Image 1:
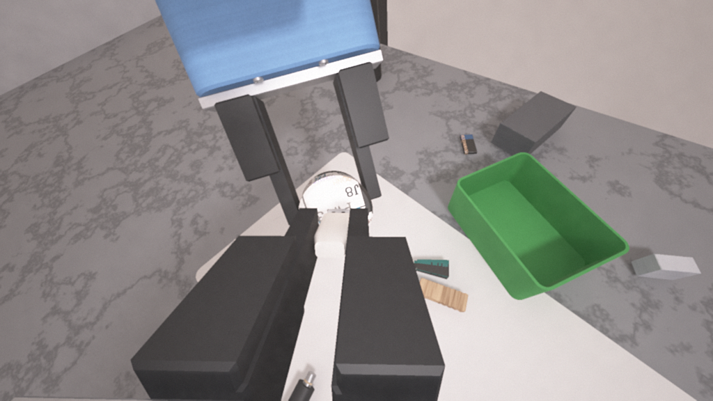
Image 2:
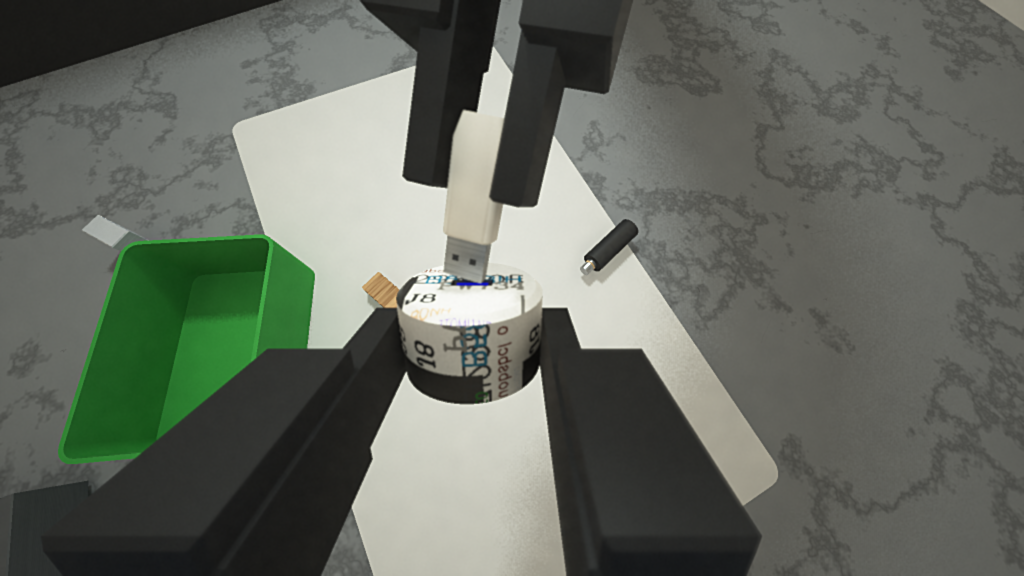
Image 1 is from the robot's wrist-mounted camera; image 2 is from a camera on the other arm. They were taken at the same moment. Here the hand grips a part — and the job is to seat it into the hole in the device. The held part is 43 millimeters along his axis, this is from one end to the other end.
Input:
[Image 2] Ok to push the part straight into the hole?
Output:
No. Swing the part's back end 11 degrees left, pivoting on its tip. Twist it 16 degrees counterclockwise, as seen from its back end. Shift the part 2 mm right and 2 mm to the far side. Then push it straight in.

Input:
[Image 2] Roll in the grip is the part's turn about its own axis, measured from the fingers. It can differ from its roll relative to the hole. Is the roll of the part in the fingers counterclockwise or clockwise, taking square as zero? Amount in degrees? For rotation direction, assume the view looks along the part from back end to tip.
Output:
0 degrees

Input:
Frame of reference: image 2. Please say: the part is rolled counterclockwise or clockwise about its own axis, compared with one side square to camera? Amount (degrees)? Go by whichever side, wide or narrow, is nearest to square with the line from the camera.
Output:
20 degrees clockwise

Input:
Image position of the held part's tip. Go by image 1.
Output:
(339, 212)

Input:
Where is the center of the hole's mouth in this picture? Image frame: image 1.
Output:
(336, 215)

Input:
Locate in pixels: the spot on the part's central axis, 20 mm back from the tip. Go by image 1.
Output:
(335, 226)

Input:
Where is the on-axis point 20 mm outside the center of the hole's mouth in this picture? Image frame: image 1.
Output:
(339, 227)

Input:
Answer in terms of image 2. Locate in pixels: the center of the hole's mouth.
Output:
(472, 282)

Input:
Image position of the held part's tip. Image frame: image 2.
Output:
(464, 275)

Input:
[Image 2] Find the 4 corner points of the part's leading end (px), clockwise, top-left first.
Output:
(442, 272), (449, 268), (485, 279), (480, 283)

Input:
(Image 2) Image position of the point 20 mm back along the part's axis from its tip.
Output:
(474, 208)

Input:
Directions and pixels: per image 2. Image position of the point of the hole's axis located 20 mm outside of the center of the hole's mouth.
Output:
(468, 216)

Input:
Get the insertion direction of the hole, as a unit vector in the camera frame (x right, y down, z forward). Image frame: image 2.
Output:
[0.00, 0.92, 0.40]

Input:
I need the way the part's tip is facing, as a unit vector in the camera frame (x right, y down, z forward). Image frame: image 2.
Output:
[-0.18, 0.90, 0.39]

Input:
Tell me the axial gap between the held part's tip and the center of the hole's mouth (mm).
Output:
3

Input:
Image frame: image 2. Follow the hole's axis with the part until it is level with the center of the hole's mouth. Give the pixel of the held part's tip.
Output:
(465, 285)

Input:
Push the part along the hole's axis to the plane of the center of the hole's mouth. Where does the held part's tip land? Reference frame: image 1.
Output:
(338, 211)
